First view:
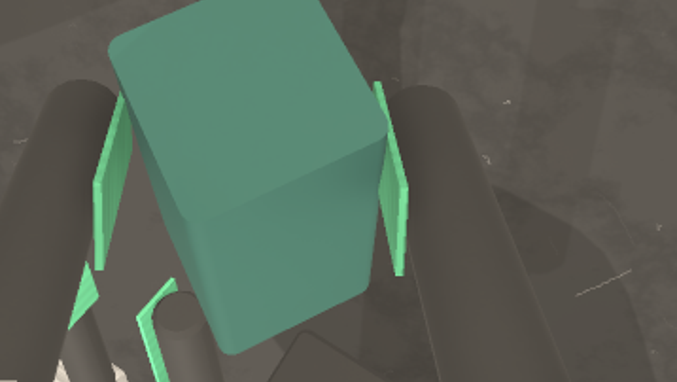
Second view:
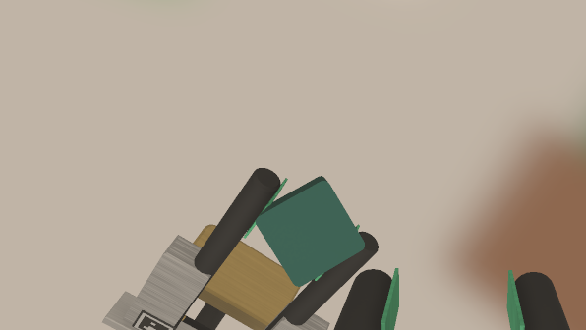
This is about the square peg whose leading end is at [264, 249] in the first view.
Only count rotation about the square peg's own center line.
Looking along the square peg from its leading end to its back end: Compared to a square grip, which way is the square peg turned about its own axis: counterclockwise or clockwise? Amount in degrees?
Clockwise, 26°
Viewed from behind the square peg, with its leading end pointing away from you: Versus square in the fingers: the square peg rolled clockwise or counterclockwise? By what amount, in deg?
Counterclockwise, 26°
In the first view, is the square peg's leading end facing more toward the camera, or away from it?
Away
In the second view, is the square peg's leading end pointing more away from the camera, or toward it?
Toward
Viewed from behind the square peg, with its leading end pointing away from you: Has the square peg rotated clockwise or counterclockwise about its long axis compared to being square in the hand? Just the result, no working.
Counterclockwise
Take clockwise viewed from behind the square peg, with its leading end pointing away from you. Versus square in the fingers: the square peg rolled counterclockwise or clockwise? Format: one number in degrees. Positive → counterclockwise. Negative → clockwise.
26
